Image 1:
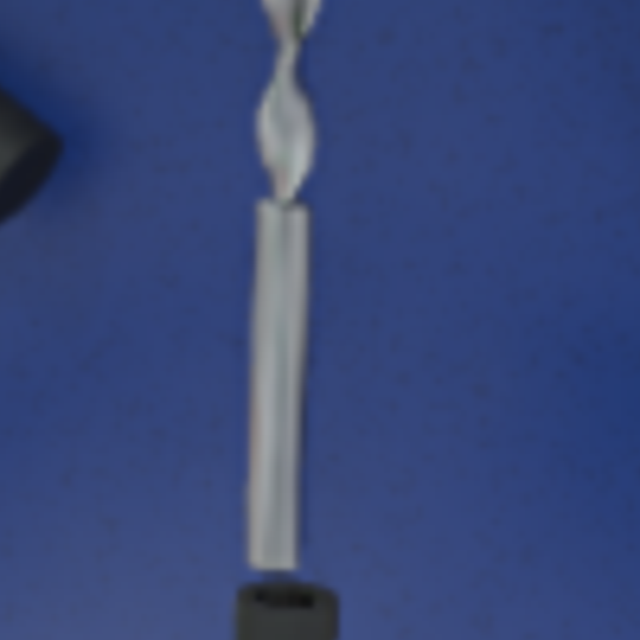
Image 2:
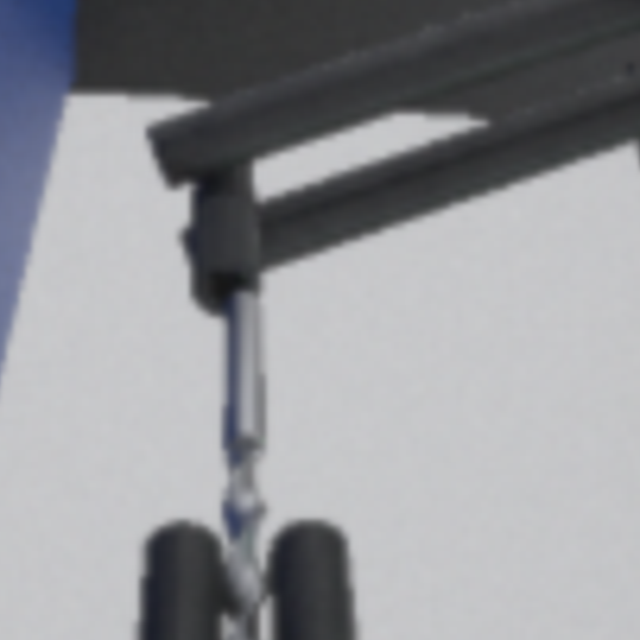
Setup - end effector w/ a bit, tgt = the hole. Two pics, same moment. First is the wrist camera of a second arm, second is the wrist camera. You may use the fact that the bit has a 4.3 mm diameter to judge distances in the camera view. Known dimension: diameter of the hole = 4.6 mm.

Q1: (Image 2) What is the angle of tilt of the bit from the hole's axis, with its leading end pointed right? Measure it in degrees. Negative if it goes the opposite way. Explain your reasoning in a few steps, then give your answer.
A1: Leading end at (243, 306)
50 mm back along its center line: (246, 595)
If it were straight, that would be at (256, 586)
The difference has a component of 10.3 px left
At about 11.51 px/mm, that's 10.3 / 11.51 = 0.9 mm
Its back end leans asin(0.9 / 50) = 1° that way, so its leading end points right
So: 1

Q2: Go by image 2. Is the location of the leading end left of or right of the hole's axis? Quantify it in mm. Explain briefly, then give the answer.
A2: Leading end at (243, 306), hole at (226, 287)
Gap along the axis ≈ 3.0 mm
Pushed straight in, it lands at (242, 293)
Its miss has a component of 16.2 px right
Scale that way ≈ 8.65 px/mm
Offset = 16.2 / 8.65 = 1.9 mm
So: right, 1.9 mm
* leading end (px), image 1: (273, 566)
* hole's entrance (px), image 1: (287, 596)
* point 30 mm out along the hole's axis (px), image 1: (306, 216)
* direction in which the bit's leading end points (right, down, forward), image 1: [-0.03, 0.95, 0.31]
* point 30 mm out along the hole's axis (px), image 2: (230, 432)
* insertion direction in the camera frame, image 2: [-0.03, -0.48, 0.88]
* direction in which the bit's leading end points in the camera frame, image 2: [-0.01, -0.49, 0.87]
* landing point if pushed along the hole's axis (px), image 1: (271, 603)

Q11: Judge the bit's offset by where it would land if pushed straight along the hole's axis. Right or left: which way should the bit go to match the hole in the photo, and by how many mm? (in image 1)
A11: Right, 1.2 mm

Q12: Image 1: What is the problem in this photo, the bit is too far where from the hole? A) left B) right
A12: A

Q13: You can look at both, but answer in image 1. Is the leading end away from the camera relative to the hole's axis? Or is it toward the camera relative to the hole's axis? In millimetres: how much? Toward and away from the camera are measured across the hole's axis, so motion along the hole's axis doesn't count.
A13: toward, 1.7 mm
